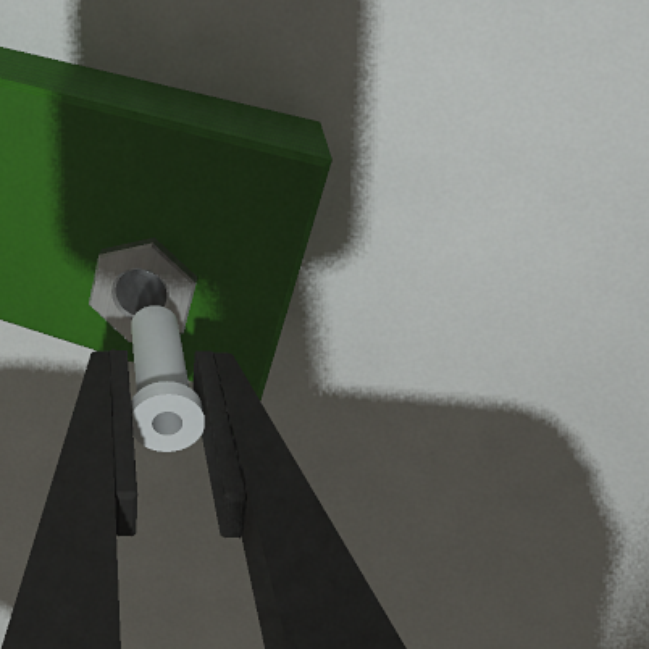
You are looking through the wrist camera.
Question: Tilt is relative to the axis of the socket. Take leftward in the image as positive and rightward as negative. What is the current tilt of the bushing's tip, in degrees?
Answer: 15°
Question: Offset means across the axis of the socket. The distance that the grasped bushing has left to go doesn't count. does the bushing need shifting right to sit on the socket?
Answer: no
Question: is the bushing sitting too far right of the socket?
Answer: yes
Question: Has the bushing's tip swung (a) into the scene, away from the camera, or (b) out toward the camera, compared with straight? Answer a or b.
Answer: b
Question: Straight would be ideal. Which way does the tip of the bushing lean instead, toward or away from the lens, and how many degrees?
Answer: Toward the lens, 4°
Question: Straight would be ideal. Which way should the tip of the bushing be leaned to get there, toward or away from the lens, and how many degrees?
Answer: Away from the lens, 4°
